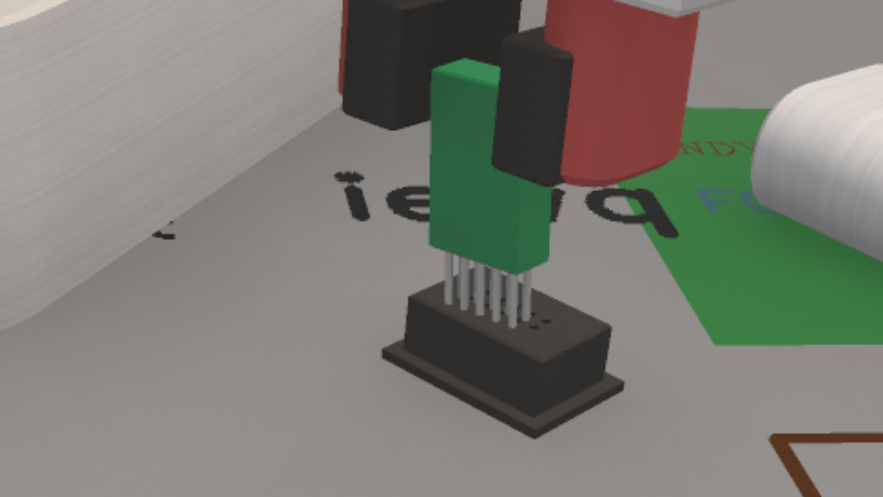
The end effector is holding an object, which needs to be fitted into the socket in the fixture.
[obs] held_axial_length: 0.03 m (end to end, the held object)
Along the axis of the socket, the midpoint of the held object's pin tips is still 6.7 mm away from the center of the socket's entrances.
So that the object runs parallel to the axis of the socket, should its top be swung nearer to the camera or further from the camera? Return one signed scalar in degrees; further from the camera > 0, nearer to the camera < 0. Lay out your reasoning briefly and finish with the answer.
If it were straight, the object would be seen about 62° from end-on
It's seen about 66° from end-on
Its top leans 66 - 62 = 4° further from the camera, so its tip points nearer to the camera
So: -4

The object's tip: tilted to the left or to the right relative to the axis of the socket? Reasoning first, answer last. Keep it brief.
Tip at [486, 311]
20 mm back along its center line: [490, 156]
If it were straight, that would be at [505, 161]
The difference has a component of 14.7 px to the left
At about 8.53 px/mm, that's 14.7 / 8.53 = 1.7 mm
Its top leans asin(1.7 / 20) = 5° that way, so its tip points to the right
So: right

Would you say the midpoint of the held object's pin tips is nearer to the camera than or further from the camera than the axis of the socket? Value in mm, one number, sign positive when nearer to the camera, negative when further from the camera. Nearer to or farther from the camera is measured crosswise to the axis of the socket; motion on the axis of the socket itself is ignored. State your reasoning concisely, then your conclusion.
Tip at [486, 311], socket at [509, 308]
Gap along the axis ≈ 6.7 mm
Pushed straight in, it lands at [480, 358]
Its miss has a component of 52.9 px nearer to the camera
Scale that way ≈ 3.74 px/mm
Offset = 52.9 / 3.74 = 14.1 mm
So: 14.1

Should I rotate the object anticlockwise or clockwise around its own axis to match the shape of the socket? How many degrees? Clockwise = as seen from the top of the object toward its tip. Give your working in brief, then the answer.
Across its tip, its midline runs from [452, 298] to [522, 324]
Matched to the socket, that would run from [452, 298] to [522, 324]
So it's rolled about 0°
So: 0 degrees

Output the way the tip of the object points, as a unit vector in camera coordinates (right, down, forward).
[0.01, 0.91, 0.42]

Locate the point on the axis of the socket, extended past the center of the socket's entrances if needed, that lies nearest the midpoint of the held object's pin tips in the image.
[515, 263]
